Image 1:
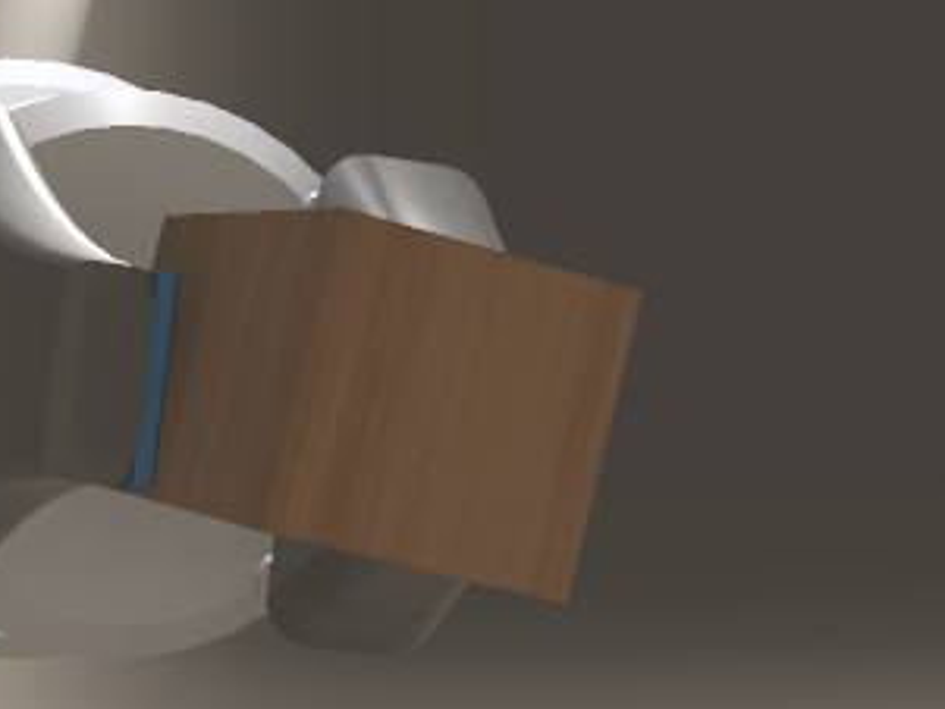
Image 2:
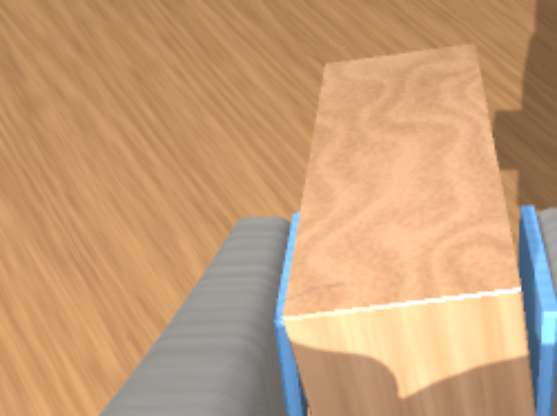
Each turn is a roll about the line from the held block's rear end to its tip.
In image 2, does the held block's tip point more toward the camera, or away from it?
away
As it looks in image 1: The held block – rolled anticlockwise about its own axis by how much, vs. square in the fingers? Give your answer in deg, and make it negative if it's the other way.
-7.0
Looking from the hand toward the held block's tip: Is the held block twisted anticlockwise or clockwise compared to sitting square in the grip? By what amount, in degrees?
anticlockwise, 7.0°
